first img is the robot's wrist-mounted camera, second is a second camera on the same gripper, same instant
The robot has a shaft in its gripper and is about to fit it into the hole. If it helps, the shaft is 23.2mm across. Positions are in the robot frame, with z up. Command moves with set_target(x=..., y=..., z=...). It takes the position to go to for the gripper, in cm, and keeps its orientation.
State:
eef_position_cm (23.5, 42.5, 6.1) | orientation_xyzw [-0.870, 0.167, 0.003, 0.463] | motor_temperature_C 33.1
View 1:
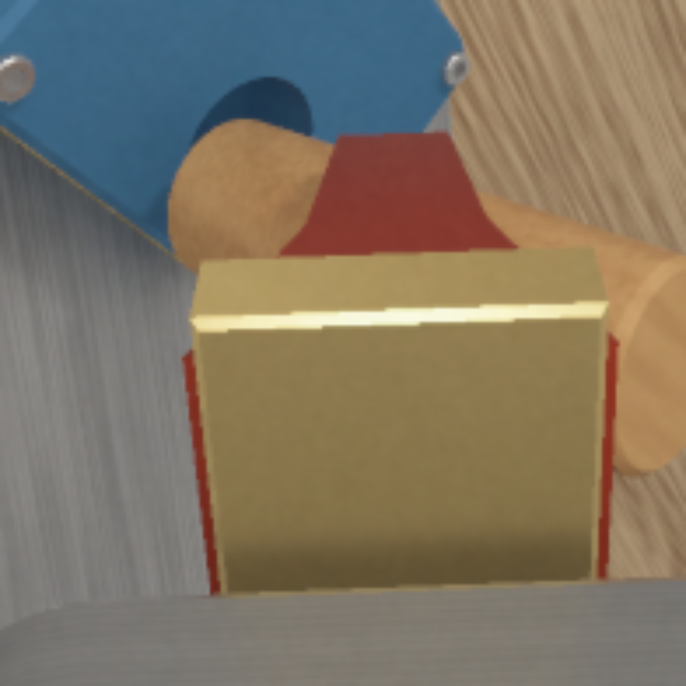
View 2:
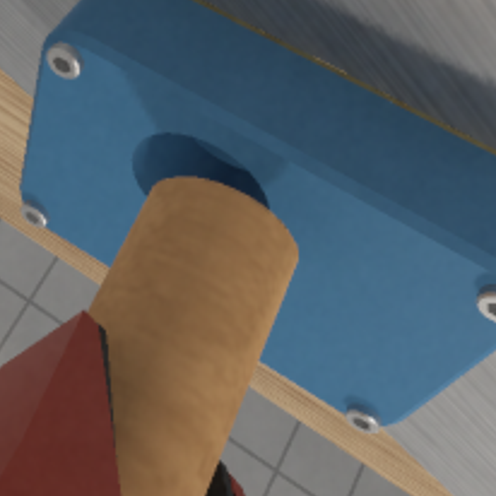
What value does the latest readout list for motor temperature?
33.1 C
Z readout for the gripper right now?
6.1 cm
